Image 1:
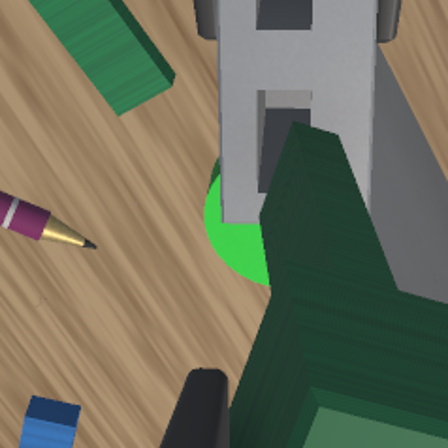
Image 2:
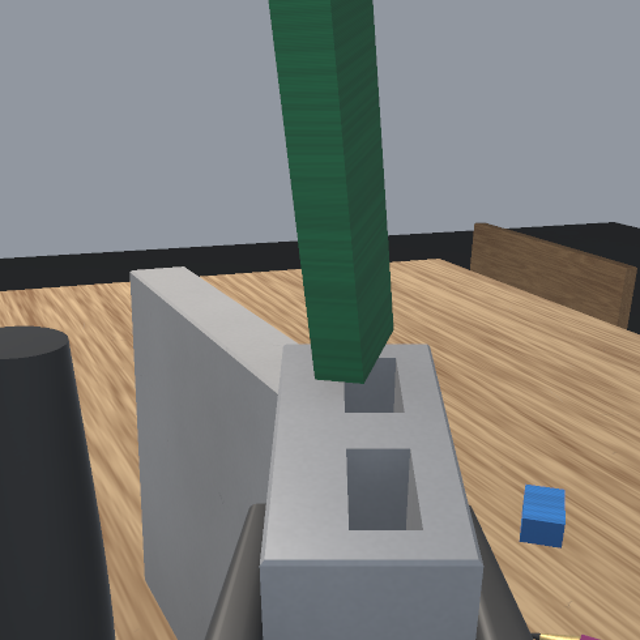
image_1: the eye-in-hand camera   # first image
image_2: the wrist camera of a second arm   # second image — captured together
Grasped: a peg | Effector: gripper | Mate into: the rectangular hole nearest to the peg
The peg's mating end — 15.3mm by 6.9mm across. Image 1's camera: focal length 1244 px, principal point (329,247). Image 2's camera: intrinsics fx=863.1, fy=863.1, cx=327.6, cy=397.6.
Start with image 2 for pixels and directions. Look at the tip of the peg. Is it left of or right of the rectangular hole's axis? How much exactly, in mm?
Left, 2.3 mm

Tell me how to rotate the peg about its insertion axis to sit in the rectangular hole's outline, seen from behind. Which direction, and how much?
Counterclockwise, 19 degrees

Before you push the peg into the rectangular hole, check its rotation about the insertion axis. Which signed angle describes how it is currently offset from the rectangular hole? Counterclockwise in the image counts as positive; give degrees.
-19°

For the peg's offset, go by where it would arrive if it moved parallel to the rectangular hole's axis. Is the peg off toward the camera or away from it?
away

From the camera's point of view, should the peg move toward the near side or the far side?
Toward the near side.

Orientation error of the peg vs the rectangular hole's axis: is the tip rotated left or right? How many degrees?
Right, 5 degrees

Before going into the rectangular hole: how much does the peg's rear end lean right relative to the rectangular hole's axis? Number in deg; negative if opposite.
-5

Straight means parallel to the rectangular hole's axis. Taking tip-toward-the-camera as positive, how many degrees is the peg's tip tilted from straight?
-4 degrees
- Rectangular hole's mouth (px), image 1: (283,142)
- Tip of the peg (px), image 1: (298,175)
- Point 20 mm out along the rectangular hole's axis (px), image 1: (280,199)
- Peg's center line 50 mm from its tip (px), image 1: (338,330)
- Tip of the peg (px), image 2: (355,353)
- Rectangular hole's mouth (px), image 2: (371,383)
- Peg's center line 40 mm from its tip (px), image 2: (328,53)
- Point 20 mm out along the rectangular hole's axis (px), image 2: (375,243)
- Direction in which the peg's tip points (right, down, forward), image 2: [0.10, 0.84, 0.53]
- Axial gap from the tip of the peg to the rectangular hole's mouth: 2.7 mm
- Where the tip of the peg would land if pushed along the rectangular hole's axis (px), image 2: (355,370)
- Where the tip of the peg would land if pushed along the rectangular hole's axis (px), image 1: (298,168)
